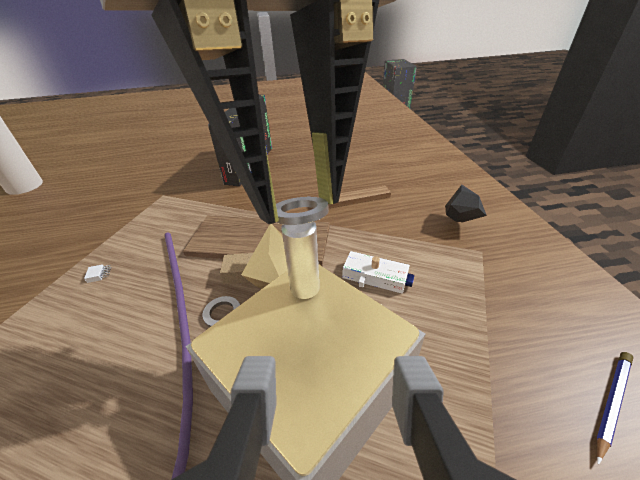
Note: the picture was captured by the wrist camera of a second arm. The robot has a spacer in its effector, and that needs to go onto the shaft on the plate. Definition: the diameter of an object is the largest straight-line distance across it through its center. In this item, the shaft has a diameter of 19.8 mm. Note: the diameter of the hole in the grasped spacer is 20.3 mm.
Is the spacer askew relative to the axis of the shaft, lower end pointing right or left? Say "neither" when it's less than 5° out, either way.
neither

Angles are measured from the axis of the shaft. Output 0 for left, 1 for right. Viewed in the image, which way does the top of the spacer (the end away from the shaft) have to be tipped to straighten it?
1
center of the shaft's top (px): (298, 223)
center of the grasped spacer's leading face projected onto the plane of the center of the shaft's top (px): (300, 221)
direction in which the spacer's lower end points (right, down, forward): [0.11, 0.90, 0.43]
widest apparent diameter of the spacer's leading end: 57 px
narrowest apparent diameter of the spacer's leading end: 20 px
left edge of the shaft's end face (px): (284, 225)

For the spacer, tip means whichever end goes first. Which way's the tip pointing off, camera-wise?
Toward the camera.
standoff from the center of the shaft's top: 0.55 cm
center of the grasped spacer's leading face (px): (300, 213)
